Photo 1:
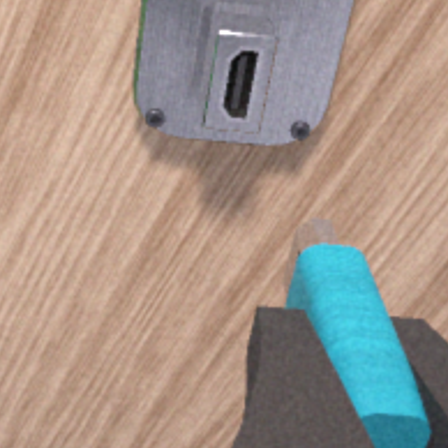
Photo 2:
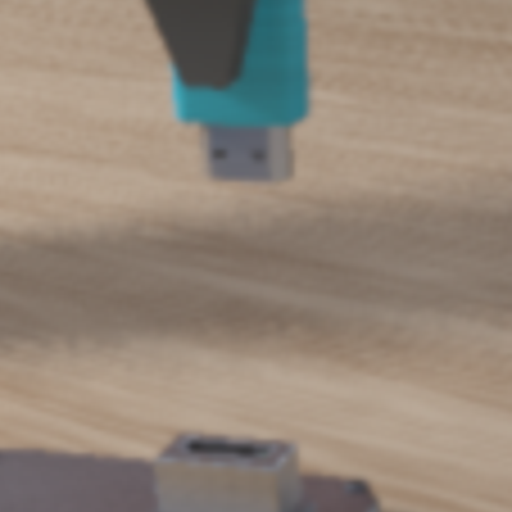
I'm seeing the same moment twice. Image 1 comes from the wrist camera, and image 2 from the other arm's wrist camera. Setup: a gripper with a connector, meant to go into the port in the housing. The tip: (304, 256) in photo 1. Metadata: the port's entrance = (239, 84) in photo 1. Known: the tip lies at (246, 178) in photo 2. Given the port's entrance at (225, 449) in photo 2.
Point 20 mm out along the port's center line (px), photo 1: (254, 139)
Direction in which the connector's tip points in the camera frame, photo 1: [0.01, -0.46, 0.89]
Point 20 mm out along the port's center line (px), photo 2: (216, 330)
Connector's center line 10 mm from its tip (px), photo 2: (242, 112)
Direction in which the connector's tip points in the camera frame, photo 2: [0.05, 0.88, 0.47]
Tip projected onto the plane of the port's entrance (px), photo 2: (264, 441)
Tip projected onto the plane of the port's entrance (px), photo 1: (258, 109)
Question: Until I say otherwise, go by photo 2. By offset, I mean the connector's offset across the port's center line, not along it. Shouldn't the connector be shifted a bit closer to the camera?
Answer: Yes
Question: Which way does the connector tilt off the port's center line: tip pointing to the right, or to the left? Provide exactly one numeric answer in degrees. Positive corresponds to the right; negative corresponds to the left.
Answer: -1
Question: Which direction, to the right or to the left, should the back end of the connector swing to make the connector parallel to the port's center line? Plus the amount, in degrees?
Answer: Left, 1 deg
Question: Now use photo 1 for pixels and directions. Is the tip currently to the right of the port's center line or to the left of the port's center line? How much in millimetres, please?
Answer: Right, 2.1 mm
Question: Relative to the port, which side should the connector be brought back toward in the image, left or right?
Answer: Left
